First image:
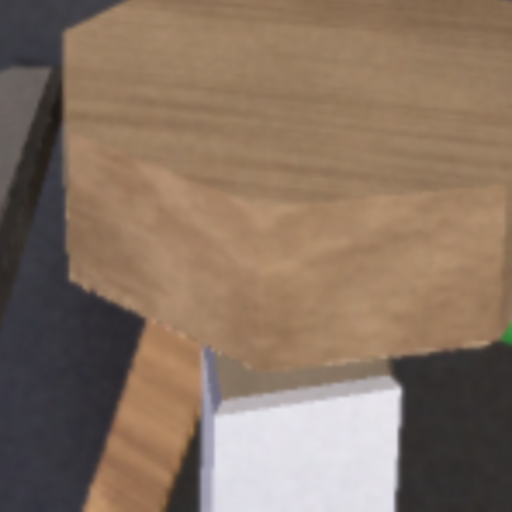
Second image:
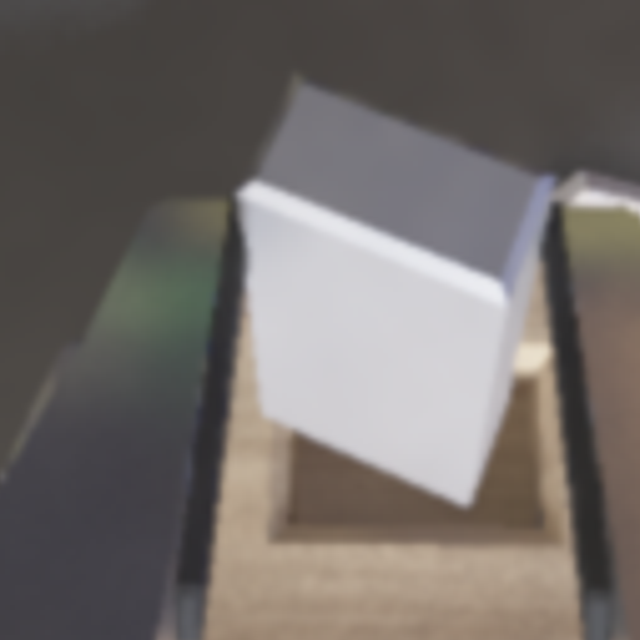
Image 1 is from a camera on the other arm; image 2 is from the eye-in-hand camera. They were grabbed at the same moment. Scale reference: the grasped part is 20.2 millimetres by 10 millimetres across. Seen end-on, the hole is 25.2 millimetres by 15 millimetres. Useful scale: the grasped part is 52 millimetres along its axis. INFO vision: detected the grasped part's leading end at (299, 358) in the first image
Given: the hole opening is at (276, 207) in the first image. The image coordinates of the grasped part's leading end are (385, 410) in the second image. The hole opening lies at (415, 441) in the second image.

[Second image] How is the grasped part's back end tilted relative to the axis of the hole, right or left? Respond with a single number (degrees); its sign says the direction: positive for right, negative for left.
1.2
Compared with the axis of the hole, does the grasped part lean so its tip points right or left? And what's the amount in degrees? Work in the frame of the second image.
1.2 degrees left
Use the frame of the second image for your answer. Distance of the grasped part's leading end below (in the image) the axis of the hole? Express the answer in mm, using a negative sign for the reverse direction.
0
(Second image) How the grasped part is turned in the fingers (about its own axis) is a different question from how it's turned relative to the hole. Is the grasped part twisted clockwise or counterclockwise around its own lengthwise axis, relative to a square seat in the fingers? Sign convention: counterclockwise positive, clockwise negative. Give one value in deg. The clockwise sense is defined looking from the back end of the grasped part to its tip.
-22.1
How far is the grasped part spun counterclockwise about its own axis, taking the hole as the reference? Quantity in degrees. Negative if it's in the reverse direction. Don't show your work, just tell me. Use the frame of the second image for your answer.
-22.1
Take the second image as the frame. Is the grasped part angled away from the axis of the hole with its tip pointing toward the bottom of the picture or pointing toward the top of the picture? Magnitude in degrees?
6.7 degrees down
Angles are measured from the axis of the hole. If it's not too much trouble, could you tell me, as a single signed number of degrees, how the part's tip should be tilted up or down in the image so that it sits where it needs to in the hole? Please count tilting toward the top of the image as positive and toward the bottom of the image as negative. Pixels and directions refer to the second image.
+6.7°
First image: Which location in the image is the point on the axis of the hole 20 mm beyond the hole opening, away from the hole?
(272, 376)
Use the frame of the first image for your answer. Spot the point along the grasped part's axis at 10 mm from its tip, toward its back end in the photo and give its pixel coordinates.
(297, 432)
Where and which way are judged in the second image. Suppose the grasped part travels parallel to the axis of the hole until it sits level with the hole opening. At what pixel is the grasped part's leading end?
(385, 442)
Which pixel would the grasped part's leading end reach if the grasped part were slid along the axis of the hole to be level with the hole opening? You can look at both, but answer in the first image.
(304, 211)
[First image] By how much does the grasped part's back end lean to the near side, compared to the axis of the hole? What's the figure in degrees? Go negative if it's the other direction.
-6.8
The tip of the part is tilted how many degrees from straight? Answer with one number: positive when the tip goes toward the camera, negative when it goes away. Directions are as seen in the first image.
+6.8°
